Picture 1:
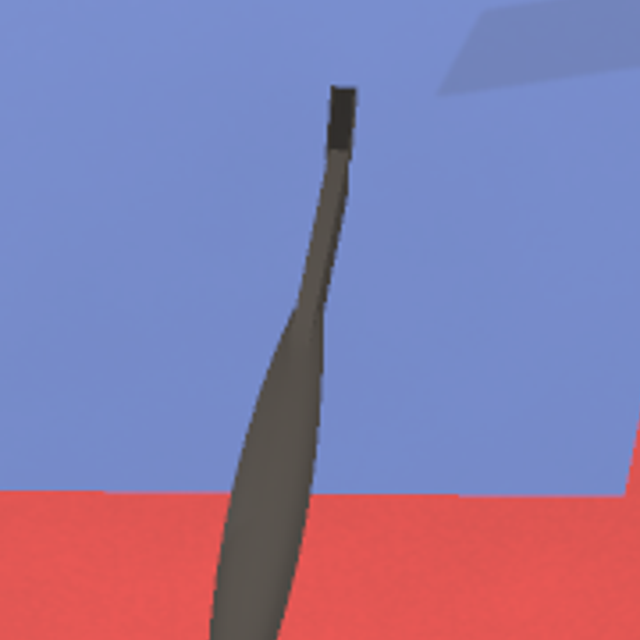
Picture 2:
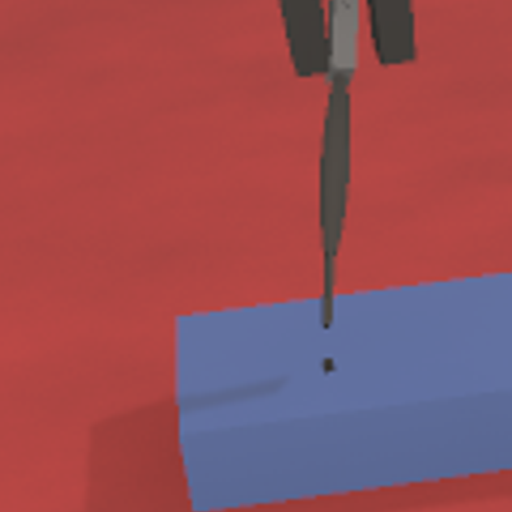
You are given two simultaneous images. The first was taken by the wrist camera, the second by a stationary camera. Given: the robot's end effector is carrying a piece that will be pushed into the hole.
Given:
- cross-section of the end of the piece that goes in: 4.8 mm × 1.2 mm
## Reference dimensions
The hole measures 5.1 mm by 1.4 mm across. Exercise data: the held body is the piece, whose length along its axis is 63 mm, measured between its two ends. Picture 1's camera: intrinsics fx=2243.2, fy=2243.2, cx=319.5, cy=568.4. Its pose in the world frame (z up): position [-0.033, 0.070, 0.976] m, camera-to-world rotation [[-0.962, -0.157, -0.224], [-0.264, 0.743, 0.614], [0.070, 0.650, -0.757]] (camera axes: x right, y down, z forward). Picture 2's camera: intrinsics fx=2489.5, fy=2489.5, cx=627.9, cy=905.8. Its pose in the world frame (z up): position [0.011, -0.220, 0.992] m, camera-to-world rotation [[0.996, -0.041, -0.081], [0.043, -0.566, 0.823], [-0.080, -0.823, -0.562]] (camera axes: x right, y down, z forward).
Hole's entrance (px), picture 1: [341, 124]
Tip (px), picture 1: [339, 171]
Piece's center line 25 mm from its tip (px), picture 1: [261, 545]
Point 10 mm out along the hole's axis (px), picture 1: [354, 208]
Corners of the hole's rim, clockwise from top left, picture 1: [333, 88], [355, 88], [349, 160], [327, 159]
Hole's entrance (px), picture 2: [328, 365]
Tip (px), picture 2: [326, 325]
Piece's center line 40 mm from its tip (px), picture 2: [341, 52]
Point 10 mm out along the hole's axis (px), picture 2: [318, 302]
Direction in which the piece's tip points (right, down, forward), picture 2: [-0.06, 0.99, 0.09]
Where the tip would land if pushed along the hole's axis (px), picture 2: [332, 366]
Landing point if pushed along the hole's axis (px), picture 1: [331, 118]
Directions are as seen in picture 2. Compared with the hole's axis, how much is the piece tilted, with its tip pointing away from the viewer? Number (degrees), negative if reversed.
-28
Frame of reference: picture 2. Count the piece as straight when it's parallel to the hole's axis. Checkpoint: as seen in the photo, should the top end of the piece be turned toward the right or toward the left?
left
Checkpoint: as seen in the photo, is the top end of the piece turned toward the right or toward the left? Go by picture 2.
right
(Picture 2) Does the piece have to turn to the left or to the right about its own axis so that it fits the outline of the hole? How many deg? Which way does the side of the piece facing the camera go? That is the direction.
Left, 3 degrees
